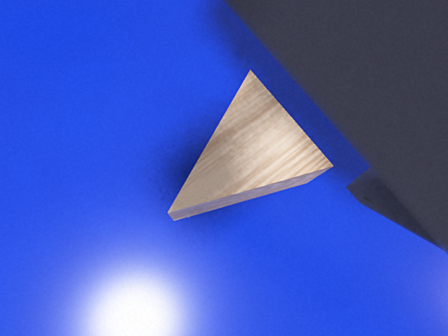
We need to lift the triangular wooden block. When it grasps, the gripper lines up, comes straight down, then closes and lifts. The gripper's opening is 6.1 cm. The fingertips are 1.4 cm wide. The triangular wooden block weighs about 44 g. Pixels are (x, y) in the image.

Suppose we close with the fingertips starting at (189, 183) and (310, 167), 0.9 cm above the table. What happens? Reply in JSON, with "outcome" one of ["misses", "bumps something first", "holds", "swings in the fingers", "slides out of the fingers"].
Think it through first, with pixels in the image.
Way in: a finger hits the triangular wooden block at (181, 188).
Answer: {"outcome": "bumps something first"}
